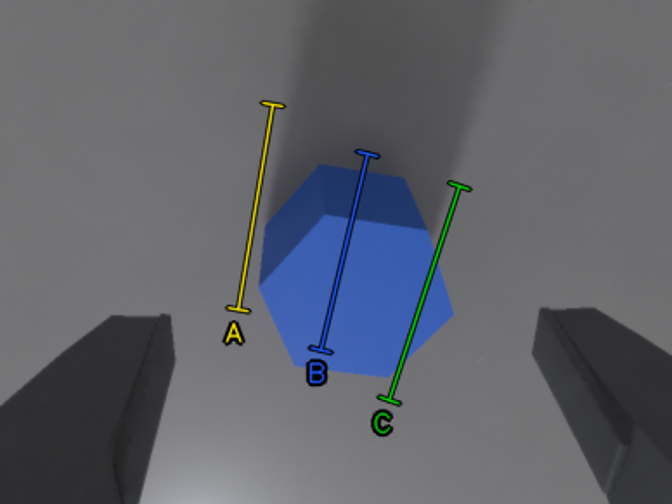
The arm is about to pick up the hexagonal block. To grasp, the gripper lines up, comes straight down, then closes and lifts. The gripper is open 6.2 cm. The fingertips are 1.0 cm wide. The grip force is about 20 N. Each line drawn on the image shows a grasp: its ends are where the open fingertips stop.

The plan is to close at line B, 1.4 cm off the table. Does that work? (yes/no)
yes
